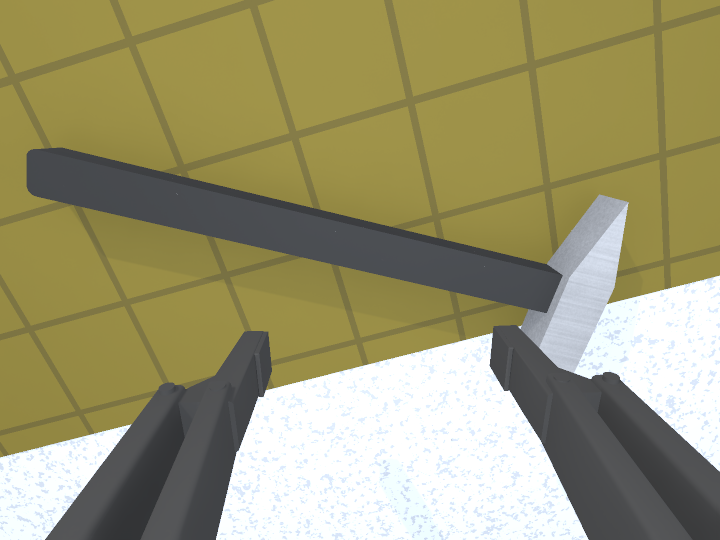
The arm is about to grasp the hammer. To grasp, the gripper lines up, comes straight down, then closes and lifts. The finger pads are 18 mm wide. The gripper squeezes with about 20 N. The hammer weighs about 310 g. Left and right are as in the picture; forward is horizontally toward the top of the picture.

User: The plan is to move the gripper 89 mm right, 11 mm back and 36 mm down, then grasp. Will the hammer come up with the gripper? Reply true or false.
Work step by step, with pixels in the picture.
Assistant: Open fingertips: (464, 332) and (642, 328)
Their height above the table: 14 mm
Way in: clear.
The fingers overlap it by 8 mm from their tips.
Width at the pads: 27 mm
Once gripped, the pads press on it head-on.
Weight: about 310 g
Center of mass: (529, 290), 25 mm horizontally from the middle of where it's gripped
The pads can hold that.
Answer: true
